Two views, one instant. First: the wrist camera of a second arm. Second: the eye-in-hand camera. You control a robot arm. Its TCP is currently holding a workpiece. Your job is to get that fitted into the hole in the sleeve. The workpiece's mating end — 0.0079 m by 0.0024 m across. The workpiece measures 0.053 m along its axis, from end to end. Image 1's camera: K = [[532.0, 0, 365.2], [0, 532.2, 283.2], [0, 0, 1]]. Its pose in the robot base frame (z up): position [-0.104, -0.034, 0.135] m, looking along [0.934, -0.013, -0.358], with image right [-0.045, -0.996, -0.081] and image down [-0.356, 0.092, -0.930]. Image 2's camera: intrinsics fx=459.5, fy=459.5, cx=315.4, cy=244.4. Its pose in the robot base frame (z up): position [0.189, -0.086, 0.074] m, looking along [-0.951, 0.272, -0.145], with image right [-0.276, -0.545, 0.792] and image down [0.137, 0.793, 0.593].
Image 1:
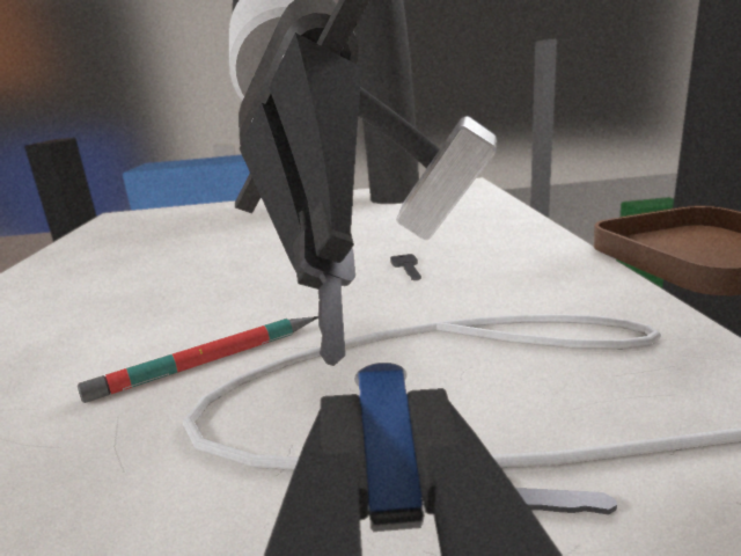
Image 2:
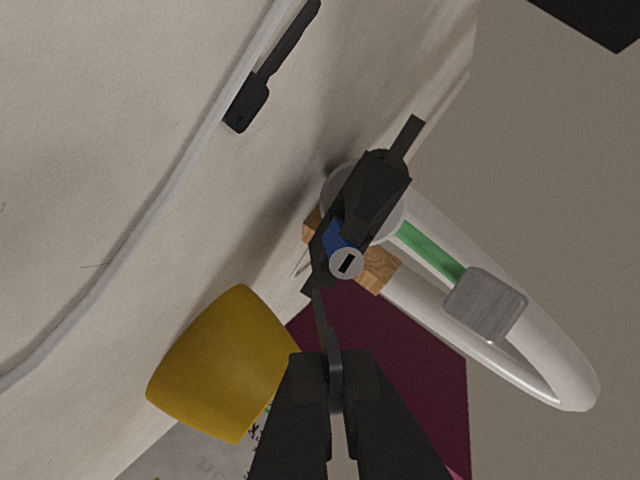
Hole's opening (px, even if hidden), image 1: (380, 377)
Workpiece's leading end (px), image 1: (332, 363)
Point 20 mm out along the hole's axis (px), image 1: (374, 318)
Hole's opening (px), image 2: (346, 263)
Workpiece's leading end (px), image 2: (315, 294)
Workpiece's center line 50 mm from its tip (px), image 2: (334, 385)
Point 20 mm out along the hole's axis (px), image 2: (356, 287)
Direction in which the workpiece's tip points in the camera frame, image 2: [-0.11, -0.39, 0.92]
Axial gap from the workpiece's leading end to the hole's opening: 11.0 mm
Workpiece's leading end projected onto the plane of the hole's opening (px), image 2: (312, 280)
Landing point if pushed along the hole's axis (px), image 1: (333, 397)
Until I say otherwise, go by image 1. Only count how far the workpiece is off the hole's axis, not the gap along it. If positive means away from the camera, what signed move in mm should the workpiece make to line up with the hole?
-7.8 mm
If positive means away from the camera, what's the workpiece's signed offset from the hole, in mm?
+7.8 mm
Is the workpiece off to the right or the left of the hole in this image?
The left
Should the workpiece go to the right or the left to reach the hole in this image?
The right
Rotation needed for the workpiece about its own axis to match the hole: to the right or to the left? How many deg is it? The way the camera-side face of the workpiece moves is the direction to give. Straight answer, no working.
Left, 31.9 degrees
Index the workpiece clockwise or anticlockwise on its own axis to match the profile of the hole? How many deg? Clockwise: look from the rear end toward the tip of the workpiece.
Clockwise, 31.9 degrees
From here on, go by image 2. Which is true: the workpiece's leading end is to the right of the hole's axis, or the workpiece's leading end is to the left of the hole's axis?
Left
